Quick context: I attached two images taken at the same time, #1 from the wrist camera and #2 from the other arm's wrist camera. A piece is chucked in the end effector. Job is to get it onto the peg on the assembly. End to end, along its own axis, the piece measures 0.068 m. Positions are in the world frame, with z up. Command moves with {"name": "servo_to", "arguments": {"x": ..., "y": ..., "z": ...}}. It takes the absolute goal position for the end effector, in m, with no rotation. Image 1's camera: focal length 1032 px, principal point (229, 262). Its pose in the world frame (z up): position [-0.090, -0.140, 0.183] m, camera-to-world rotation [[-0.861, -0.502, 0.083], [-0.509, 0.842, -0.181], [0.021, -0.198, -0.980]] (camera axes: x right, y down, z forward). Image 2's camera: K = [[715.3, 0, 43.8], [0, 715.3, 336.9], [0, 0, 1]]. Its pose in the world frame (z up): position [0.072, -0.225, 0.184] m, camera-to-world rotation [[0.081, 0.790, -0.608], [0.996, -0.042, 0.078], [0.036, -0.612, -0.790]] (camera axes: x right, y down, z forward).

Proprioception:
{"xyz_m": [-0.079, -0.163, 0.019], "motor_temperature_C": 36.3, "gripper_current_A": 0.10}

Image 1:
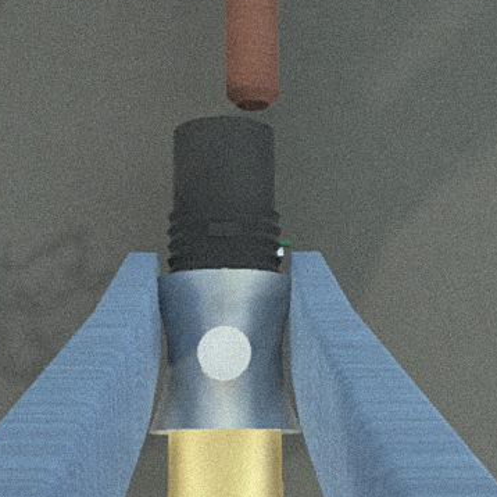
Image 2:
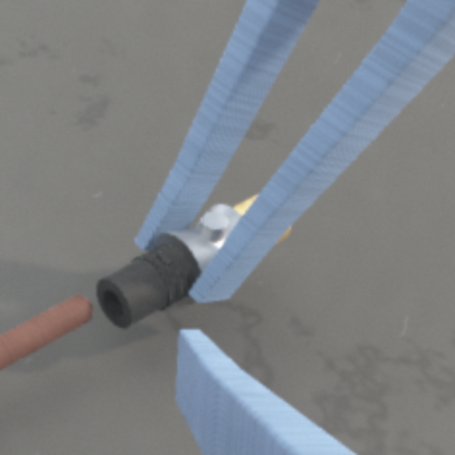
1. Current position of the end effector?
[-0.079, -0.163, 0.019]
